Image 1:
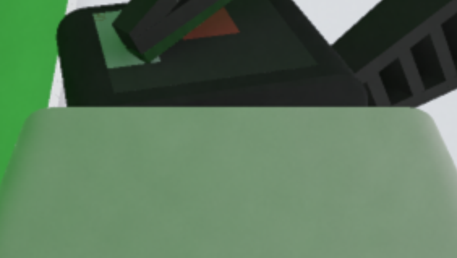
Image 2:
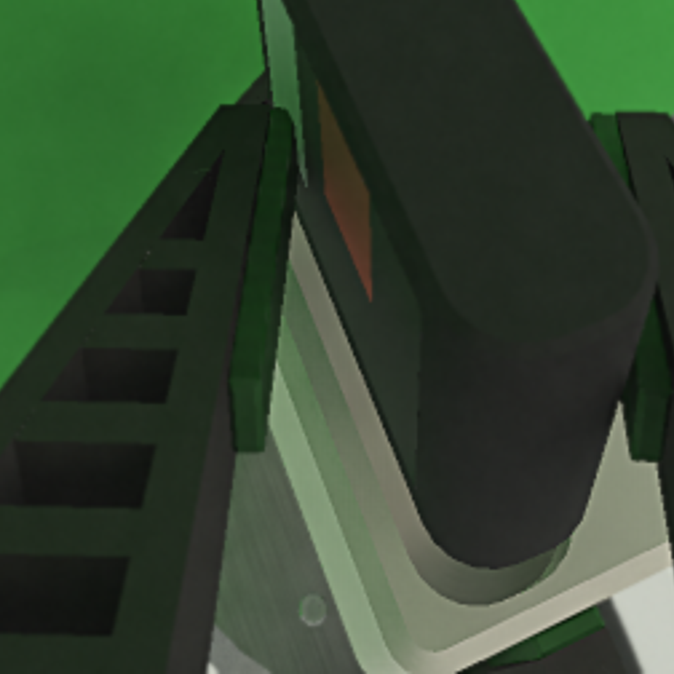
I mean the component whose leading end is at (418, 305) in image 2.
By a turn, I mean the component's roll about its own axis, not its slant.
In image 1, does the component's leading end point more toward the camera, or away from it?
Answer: Toward

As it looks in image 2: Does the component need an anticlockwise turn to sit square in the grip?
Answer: No
